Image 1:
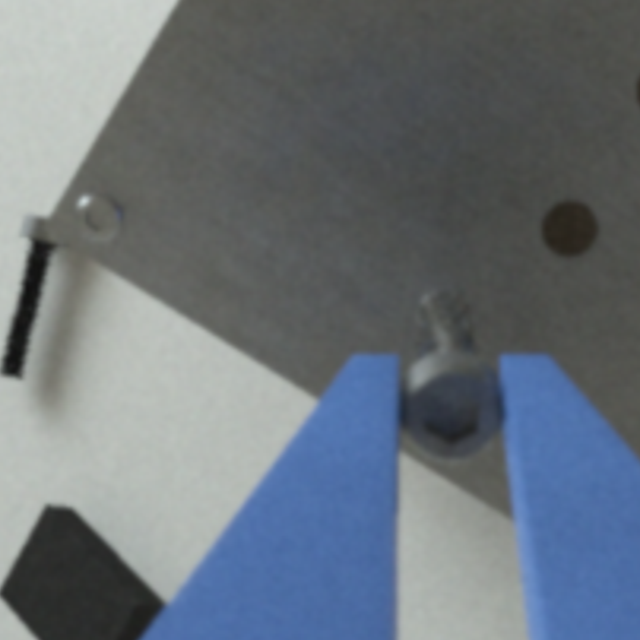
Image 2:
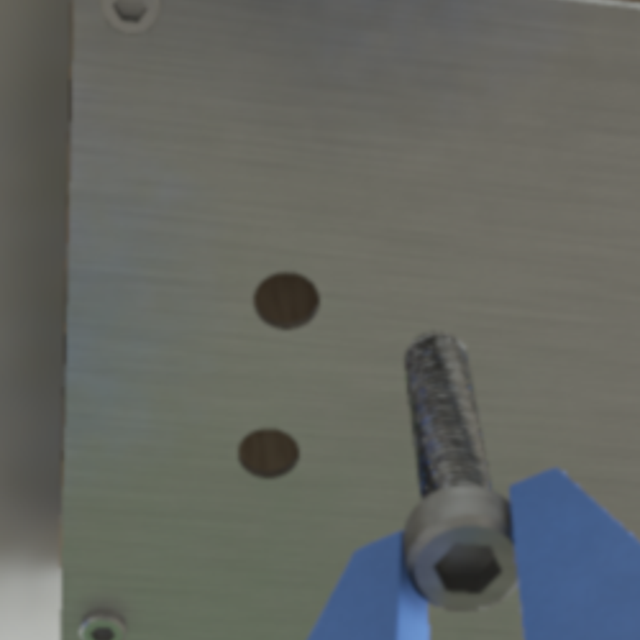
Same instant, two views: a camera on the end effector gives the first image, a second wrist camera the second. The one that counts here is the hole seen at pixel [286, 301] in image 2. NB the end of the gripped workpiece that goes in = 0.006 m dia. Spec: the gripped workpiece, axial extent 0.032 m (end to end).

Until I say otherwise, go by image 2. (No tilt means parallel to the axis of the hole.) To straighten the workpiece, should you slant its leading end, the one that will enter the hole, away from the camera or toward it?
toward
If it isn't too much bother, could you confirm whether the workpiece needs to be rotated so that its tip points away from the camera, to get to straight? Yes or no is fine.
No
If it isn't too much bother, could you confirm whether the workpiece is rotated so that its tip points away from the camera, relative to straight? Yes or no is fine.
Yes
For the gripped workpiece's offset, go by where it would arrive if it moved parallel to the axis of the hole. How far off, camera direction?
10.4 mm too close to the camera.
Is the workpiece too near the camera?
Yes
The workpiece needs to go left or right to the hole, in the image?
Left
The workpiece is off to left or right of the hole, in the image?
Right
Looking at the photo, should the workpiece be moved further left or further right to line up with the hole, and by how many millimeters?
Further left, 14.5 mm
